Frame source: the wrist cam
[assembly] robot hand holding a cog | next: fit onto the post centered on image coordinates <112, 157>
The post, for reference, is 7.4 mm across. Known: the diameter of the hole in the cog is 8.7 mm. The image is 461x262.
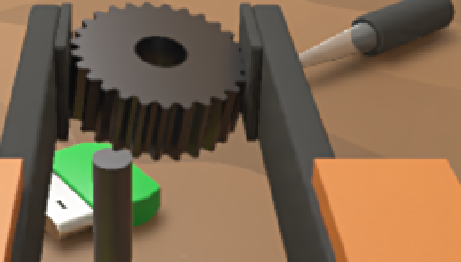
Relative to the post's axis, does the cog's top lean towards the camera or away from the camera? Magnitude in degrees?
10° towards
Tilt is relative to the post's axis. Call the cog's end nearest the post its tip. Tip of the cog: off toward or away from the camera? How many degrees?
Away, 10°
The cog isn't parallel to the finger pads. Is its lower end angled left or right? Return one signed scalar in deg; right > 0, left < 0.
-7
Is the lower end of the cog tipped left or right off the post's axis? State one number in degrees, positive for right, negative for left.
-7
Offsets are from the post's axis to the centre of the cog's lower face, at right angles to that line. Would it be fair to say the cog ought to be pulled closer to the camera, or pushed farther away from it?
pushed
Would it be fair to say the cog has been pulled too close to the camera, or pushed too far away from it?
pulled
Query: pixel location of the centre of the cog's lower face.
[151, 103]
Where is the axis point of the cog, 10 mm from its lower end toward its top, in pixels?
[160, 54]
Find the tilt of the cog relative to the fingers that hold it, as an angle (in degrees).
80
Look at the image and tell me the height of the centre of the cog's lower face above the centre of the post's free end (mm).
16
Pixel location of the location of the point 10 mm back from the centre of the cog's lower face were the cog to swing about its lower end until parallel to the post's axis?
[152, 48]
